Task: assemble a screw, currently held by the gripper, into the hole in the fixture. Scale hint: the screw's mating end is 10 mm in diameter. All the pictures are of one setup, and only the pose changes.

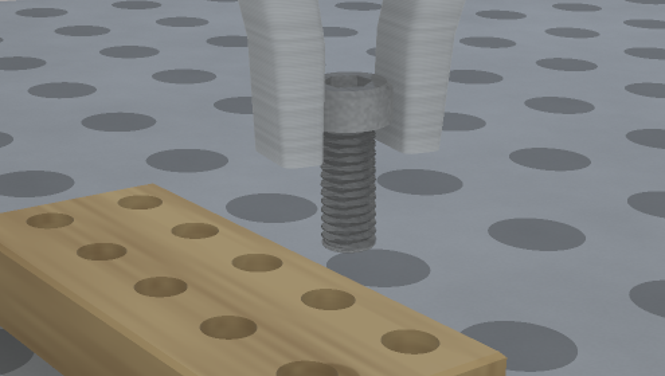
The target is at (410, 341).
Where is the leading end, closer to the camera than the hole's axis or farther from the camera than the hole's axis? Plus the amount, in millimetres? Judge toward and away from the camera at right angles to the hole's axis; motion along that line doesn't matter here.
Closer, 2.4 mm

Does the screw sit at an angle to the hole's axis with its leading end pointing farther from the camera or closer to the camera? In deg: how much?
Farther, 2 deg

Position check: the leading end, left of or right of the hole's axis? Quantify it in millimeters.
Left, 11.9 mm

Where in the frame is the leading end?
(348, 243)

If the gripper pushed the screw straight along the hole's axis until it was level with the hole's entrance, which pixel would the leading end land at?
(344, 343)

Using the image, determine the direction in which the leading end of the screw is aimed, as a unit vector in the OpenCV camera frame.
[0.03, 0.95, 0.32]

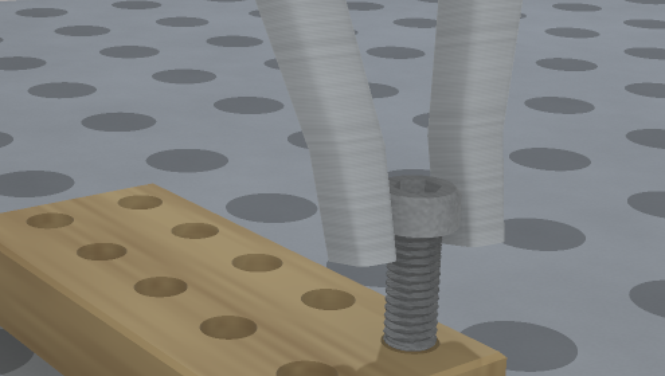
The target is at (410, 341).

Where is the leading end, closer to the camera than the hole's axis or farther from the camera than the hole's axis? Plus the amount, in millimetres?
Closer, 0.1 mm

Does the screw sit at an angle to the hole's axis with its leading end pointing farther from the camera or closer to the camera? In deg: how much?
0 deg

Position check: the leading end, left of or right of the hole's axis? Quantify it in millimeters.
Left, 0.1 mm

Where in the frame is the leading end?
(409, 340)

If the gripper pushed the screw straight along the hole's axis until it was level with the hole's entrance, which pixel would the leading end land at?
(409, 341)

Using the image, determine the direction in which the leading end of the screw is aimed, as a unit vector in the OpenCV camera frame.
[-0.02, 0.95, 0.30]

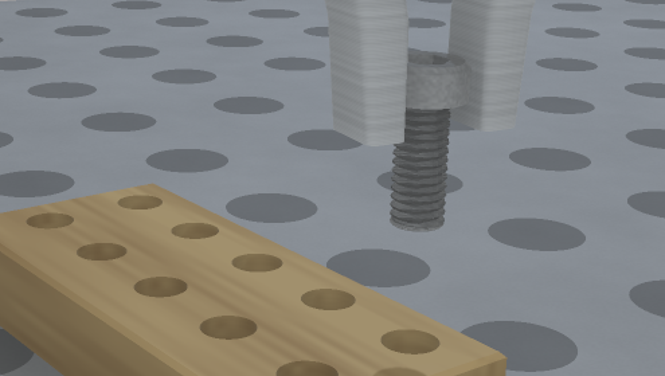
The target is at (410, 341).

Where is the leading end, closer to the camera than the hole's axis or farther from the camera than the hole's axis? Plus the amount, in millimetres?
0.0 mm

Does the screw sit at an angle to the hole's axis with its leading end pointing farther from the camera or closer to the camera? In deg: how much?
0 deg

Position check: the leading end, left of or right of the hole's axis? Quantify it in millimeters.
0.0 mm

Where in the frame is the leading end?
(416, 223)

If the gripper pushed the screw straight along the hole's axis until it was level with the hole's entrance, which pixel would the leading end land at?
(410, 341)

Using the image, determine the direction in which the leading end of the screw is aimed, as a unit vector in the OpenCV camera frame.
[-0.02, 0.95, 0.30]

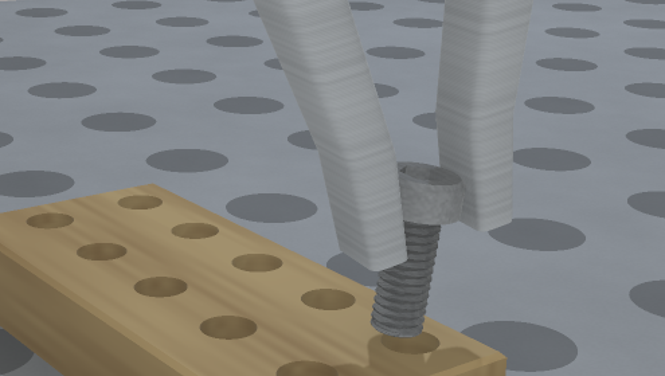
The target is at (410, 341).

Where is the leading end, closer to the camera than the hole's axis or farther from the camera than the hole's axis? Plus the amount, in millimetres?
Farther, 0.4 mm

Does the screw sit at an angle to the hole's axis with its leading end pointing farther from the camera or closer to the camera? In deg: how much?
Closer, 2 deg

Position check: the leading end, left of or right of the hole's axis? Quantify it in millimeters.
Left, 2.7 mm

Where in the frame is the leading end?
(395, 327)

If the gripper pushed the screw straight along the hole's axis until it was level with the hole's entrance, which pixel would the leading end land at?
(395, 339)

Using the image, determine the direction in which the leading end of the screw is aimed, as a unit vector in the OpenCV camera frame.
[-0.14, 0.95, 0.29]

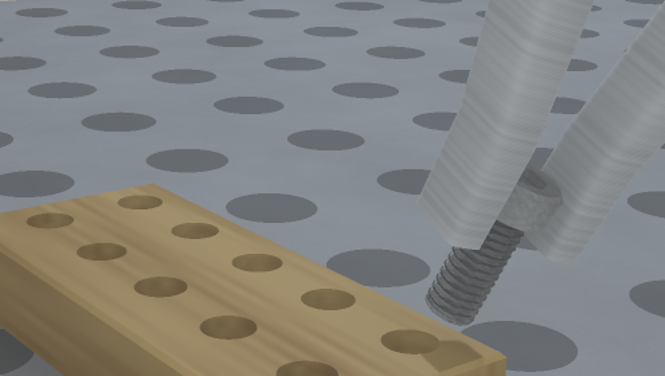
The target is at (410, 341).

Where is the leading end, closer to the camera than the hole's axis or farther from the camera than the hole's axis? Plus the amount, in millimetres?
Farther, 1.5 mm

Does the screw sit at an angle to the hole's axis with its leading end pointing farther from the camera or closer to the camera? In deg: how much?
Farther, 5 deg

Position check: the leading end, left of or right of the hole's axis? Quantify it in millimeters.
Right, 6.5 mm

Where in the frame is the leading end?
(448, 310)

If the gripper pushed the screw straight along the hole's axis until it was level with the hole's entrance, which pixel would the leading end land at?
(446, 340)

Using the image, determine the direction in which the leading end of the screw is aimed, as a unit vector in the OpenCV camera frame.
[-0.40, 0.82, 0.40]

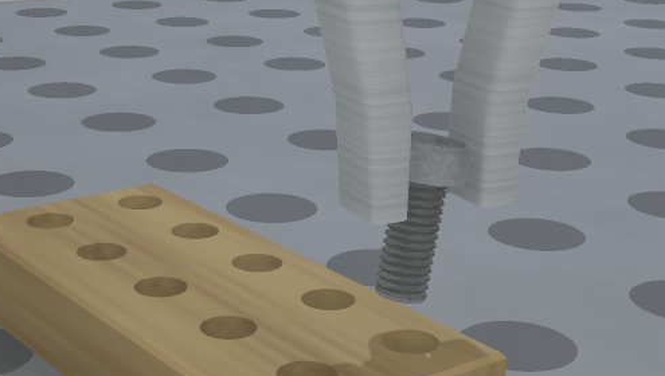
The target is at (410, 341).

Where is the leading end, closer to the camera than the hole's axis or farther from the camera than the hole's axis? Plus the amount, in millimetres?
Farther, 3.9 mm

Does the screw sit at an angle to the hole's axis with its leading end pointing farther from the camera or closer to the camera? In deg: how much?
Closer, 6 deg

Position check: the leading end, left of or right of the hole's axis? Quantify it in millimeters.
Left, 2.3 mm

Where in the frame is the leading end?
(399, 295)

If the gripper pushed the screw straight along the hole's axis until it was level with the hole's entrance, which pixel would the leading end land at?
(397, 331)

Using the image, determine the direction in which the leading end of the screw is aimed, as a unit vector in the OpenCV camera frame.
[-0.16, 0.97, 0.21]

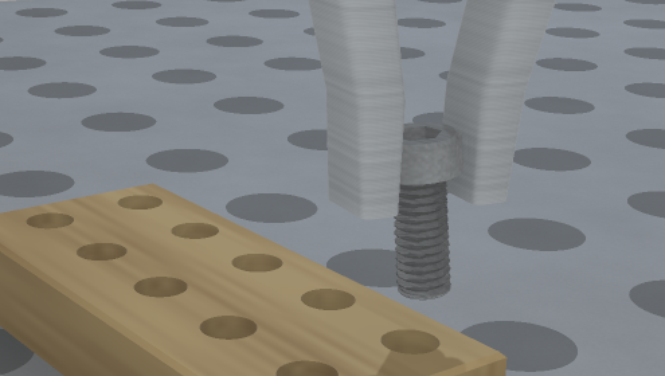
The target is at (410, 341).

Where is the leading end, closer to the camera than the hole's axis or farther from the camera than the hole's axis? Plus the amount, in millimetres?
Farther, 1.3 mm

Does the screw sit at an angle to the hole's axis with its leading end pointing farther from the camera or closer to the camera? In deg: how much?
Farther, 2 deg

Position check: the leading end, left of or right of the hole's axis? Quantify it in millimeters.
Right, 2.0 mm

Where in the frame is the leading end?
(424, 289)

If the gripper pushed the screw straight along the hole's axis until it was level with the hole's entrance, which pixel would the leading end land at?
(421, 339)

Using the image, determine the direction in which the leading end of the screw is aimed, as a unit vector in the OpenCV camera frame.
[0.08, 0.95, 0.31]

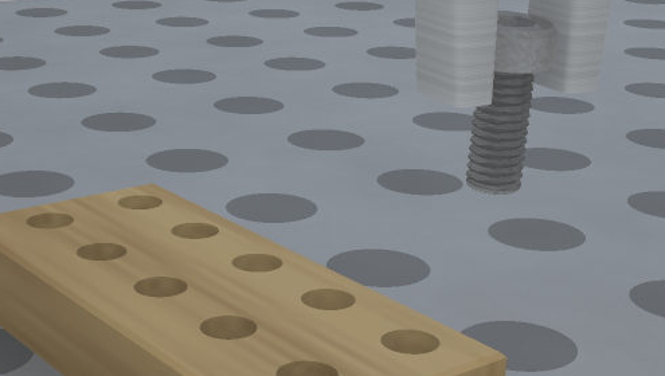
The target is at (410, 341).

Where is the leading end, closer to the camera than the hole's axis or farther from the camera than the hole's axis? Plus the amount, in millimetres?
Farther, 2.4 mm

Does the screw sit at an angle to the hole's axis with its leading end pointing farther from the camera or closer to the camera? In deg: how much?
Farther, 3 deg

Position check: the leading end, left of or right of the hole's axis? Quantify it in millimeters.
Right, 13.0 mm

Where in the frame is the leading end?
(492, 185)

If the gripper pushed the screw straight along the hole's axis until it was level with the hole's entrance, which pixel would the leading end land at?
(481, 341)

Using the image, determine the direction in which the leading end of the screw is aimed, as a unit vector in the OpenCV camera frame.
[-0.05, 0.93, 0.36]
